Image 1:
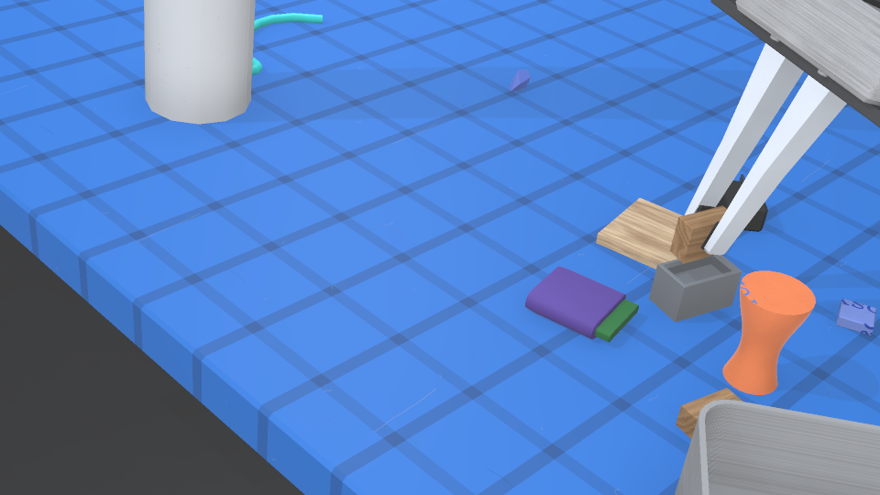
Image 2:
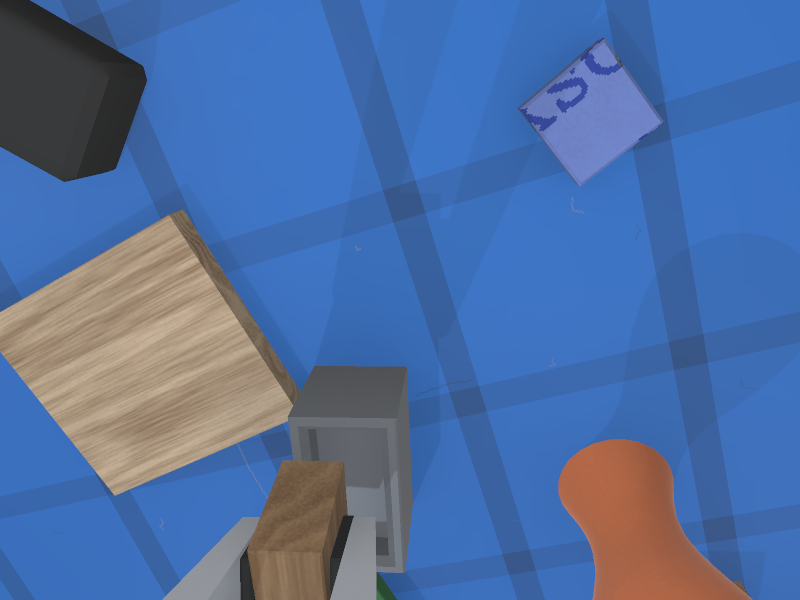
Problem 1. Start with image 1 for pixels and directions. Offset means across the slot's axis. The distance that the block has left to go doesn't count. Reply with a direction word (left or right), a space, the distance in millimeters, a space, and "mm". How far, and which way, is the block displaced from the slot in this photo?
left 3.0 mm
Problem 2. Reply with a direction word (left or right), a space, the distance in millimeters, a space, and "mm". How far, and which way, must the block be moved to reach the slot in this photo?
right 3.0 mm
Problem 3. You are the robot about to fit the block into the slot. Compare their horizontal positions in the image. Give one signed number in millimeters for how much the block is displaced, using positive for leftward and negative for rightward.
+3.0 mm
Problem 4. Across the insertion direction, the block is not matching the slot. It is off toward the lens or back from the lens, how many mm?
Back from the lens, 3.6 mm.
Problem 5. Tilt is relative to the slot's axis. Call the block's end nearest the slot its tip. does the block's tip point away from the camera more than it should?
yes
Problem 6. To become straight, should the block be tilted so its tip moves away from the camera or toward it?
It should be tilted so its tip moves toward the camera.
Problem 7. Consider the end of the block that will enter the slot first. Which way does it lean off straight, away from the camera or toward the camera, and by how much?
Away from the camera, 3°
